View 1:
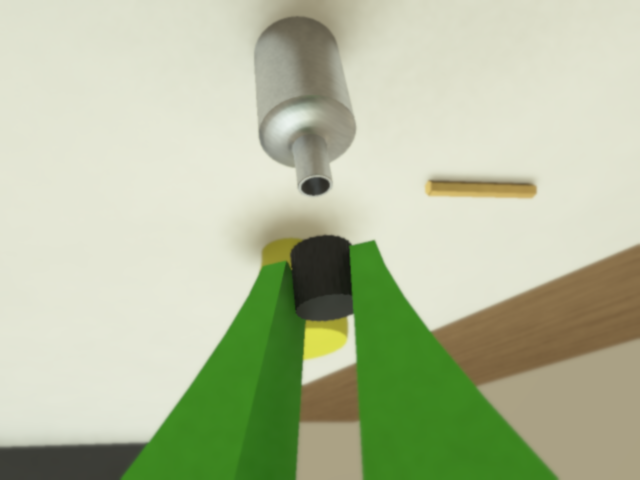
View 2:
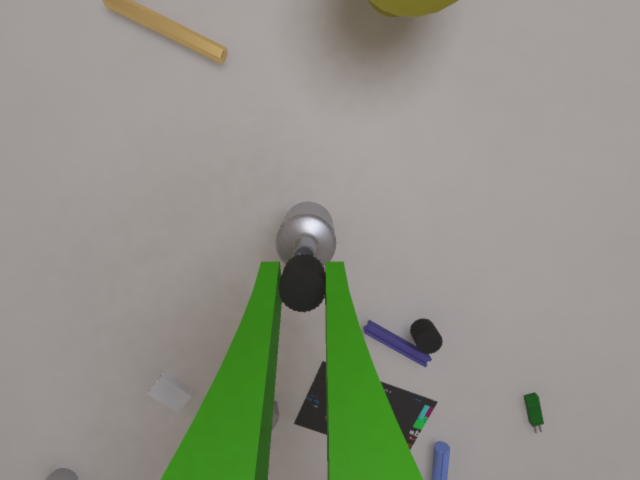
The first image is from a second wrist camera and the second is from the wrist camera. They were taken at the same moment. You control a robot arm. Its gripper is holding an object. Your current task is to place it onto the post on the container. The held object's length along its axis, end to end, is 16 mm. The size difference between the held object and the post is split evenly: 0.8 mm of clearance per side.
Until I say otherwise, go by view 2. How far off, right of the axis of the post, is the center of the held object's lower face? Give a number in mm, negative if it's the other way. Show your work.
Leading end at (304, 274), post at (304, 256)
Gap along the axis ≈ 21.4 mm
Pushed straight on, it lands at (306, 257)
Its miss has a component of 2.1 px right
Scale that way ≈ 2.27 px/mm
Offset = 2.1 / 2.27 = 0.9 mm
So: 0.9
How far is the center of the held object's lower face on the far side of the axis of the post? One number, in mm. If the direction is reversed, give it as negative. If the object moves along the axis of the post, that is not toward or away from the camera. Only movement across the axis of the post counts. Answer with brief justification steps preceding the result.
View 2: leading end at (304, 274), post at (304, 256)
View 1: leading end at (321, 251), post at (315, 186)
Let g be the gap along the axis, d the offset away from view 2's camera, and s the offset to the right in view 2
s ≈ 0.9 mm
In view 2 it looks 6.8 mm out along the axis: 0.31 g + 0.95 d - 0.01 s = 6.8
In view 1 it looks 16.6 mm out along the axis: 0.78 g - 0.63 d + 0.02 s = 16.6
Solving: g = 21.4 mm, d = 0.2 mm
So: 0.2
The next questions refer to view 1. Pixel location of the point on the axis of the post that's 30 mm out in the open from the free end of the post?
(329, 281)
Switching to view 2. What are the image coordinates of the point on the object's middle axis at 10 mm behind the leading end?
(302, 284)
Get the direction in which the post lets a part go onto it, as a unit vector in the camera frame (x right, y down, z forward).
[0.00, -0.26, 0.97]
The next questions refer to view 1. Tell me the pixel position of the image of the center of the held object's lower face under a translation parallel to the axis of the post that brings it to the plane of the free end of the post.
(312, 186)
